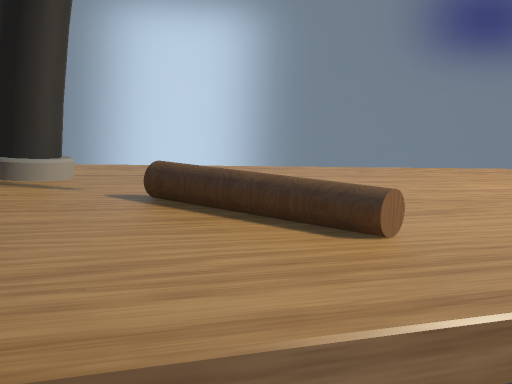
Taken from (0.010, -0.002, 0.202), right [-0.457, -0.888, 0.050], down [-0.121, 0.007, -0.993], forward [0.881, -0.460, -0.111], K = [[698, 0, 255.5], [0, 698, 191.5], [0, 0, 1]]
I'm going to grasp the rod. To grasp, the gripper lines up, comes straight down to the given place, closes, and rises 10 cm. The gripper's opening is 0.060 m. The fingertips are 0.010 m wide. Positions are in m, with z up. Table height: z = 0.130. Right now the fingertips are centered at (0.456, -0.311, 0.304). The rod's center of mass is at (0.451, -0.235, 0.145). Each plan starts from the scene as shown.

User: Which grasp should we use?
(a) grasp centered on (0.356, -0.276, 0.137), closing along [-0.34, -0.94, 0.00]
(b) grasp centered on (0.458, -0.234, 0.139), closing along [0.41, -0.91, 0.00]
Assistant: (b)

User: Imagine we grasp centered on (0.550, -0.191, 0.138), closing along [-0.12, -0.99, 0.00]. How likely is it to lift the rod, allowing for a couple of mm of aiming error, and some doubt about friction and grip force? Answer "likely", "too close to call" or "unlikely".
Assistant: unlikely

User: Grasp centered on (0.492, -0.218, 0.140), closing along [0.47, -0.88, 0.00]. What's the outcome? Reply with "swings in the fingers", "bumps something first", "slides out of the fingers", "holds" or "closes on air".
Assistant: holds

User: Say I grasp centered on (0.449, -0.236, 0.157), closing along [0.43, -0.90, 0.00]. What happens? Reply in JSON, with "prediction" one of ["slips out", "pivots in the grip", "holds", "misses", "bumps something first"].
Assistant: {"prediction": "slips out"}

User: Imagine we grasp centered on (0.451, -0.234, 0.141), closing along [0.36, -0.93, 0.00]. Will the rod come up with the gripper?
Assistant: Yes

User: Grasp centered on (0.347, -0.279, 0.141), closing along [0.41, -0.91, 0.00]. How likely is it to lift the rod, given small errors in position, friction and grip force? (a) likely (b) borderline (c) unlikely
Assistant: b

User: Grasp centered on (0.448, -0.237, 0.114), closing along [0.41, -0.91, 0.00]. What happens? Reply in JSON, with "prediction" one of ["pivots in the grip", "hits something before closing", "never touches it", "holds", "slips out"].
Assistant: {"prediction": "hits something before closing"}

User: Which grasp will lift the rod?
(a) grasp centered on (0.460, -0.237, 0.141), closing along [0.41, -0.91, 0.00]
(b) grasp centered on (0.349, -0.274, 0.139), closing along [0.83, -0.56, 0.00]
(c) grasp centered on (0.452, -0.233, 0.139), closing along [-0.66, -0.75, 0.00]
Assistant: (a)

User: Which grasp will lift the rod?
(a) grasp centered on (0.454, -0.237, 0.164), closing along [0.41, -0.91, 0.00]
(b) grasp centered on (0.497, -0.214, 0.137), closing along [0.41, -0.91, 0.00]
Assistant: (b)
